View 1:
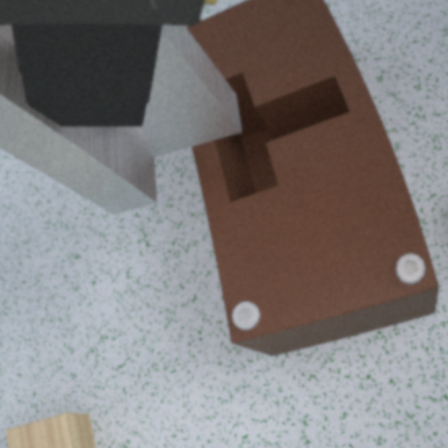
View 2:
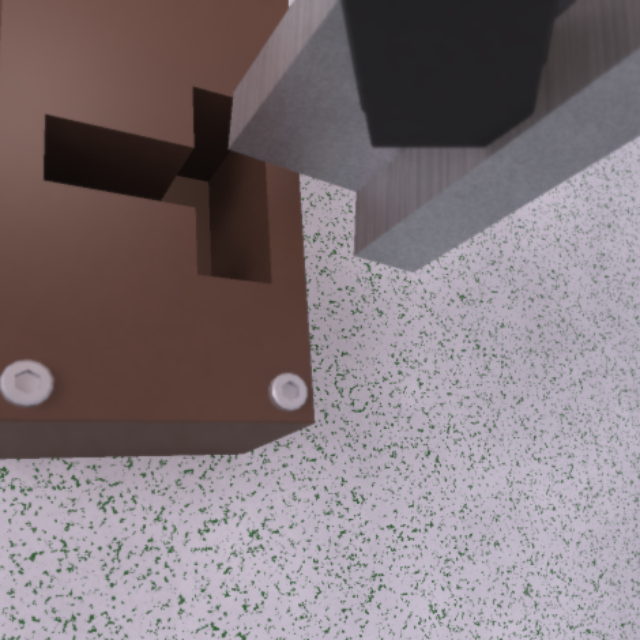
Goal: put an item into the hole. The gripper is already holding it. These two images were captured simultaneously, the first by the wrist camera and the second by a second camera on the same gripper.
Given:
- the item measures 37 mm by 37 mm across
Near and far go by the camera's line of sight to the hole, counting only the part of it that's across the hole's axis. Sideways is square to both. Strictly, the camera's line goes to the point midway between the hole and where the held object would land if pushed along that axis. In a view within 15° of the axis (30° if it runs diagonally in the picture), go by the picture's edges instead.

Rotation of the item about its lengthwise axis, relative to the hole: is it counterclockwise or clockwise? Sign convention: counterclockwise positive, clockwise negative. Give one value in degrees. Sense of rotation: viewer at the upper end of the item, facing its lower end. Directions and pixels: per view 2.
-6
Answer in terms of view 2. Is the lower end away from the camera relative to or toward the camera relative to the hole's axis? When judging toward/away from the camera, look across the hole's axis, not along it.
away
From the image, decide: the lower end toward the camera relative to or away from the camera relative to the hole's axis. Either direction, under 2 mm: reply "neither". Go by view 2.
away
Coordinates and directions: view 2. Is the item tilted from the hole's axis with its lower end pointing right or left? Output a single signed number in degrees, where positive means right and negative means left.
-1
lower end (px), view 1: (174, 135)
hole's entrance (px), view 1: (277, 117)
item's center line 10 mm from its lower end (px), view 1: (155, 117)
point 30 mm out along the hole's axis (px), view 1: (237, 55)
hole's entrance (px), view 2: (165, 171)
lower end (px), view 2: (327, 158)
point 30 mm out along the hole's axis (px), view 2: (220, 76)
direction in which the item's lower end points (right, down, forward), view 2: [-0.58, 0.22, 0.78]
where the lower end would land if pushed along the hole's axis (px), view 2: (297, 190)
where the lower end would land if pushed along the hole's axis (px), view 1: (195, 155)
